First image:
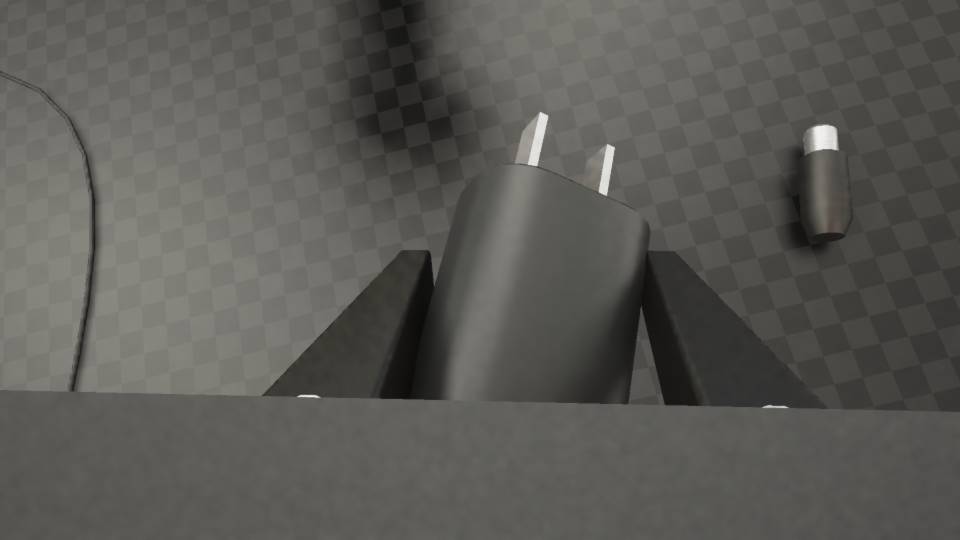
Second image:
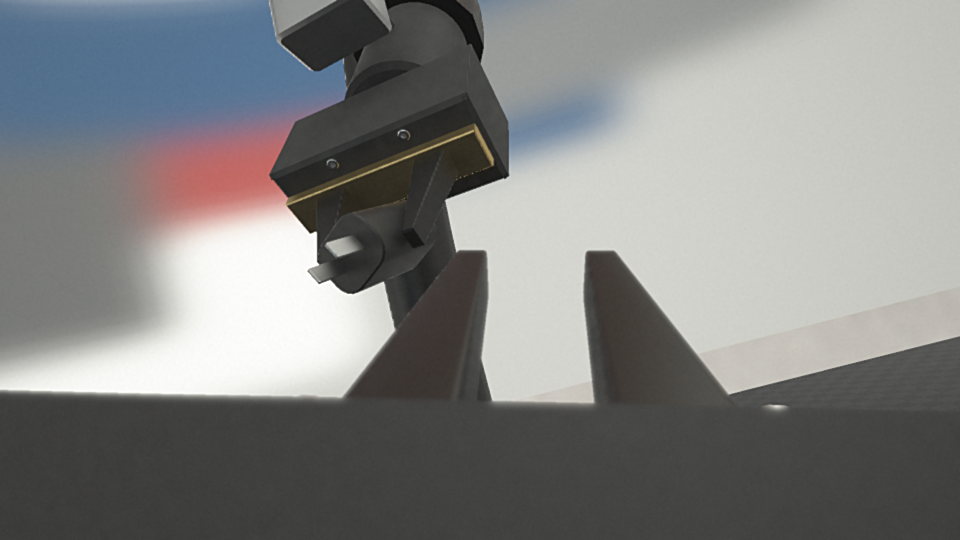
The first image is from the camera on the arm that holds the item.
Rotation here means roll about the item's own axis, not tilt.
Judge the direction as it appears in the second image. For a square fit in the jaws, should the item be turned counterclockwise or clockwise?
clockwise

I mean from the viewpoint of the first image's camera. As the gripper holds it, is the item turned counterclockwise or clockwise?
clockwise
